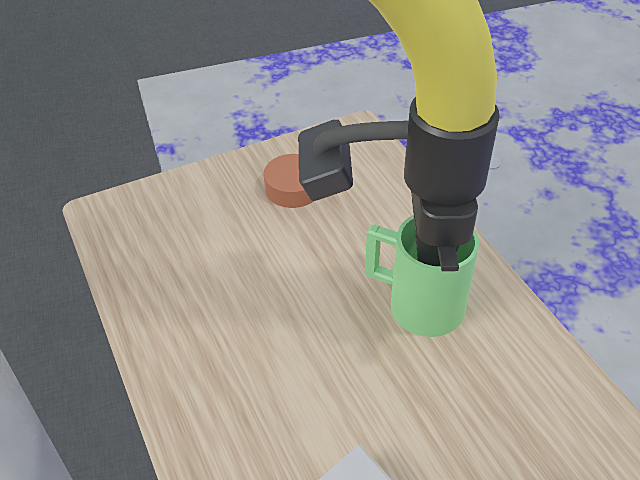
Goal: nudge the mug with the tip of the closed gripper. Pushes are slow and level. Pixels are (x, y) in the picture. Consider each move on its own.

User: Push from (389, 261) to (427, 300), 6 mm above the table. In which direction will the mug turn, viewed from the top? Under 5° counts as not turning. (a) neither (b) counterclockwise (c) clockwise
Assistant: c

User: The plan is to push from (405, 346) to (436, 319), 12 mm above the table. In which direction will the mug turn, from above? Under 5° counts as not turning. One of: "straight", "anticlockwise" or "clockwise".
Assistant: anticlockwise

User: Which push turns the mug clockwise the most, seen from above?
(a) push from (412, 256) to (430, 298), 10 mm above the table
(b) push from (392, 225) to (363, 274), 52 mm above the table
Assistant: (a)
